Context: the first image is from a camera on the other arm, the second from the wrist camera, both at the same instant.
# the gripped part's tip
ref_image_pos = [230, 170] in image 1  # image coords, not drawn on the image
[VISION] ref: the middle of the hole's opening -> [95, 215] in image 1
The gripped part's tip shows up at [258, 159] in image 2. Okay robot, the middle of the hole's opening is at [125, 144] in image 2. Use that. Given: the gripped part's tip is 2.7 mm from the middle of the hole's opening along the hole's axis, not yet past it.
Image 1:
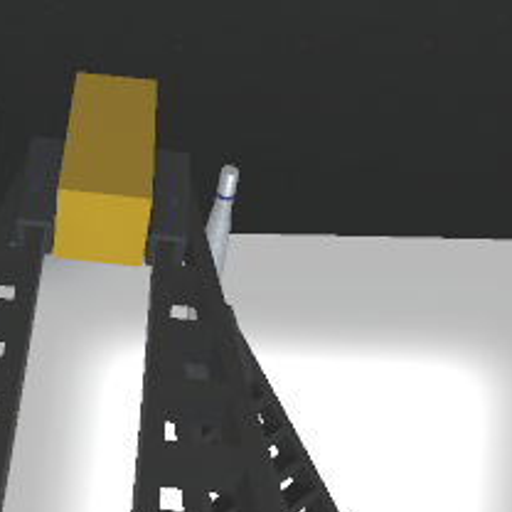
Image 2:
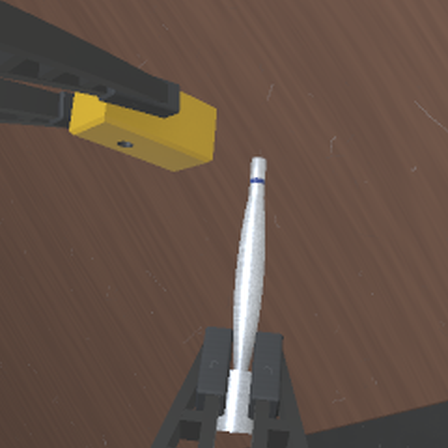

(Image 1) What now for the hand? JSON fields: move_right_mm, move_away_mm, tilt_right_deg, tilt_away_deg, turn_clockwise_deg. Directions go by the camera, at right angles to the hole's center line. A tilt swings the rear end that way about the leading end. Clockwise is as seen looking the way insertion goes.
{"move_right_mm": -24.1, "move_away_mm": -23.4, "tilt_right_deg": 0, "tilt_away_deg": 0, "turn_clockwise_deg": 0}
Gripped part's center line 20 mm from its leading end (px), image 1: [214, 243]
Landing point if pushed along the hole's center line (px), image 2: [259, 149]
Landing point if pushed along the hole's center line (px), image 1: [232, 159]

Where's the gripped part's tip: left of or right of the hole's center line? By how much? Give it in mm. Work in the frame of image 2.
Right, 33 mm

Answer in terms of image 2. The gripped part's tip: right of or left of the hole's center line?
Right

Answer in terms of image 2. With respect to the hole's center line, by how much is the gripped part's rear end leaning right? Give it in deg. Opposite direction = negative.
0
